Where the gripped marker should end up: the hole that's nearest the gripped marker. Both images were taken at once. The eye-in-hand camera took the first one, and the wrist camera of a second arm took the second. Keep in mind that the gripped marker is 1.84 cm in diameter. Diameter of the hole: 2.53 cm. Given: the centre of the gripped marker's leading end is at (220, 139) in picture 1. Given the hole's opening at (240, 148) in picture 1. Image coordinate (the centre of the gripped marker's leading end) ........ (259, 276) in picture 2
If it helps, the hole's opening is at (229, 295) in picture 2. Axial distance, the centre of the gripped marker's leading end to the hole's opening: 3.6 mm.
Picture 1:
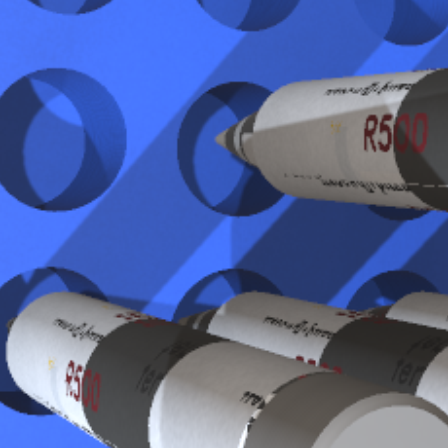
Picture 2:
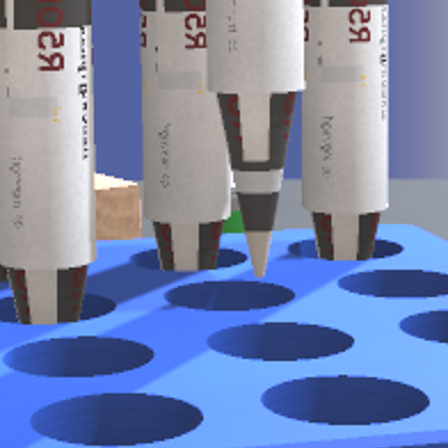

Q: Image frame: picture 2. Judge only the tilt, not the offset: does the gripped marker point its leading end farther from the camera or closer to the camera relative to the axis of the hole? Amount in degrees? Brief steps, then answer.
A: If it were straight, the gripped marker would be seen about 77° from end-on
It's seen about 79° from end-on
Its back end leans 79 - 77 = 2° farther from the camera, so its leading end points closer to the camera
Answer: Closer, 2°
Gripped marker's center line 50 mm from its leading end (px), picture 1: (347, 139)
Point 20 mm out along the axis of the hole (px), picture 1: (285, 146)
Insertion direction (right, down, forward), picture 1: [-0.43, 0.08, 0.90]
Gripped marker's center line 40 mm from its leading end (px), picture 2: (255, 67)
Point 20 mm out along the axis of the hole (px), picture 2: (227, 191)
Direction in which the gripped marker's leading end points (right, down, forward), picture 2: [0.02, 1.00, 0.09]
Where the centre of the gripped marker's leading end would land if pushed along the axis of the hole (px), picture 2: (259, 294)
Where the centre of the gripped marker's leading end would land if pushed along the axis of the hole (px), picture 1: (212, 139)
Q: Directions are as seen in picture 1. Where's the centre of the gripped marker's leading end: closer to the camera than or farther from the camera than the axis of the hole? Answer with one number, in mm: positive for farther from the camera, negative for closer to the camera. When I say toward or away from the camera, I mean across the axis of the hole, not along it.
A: -5.4
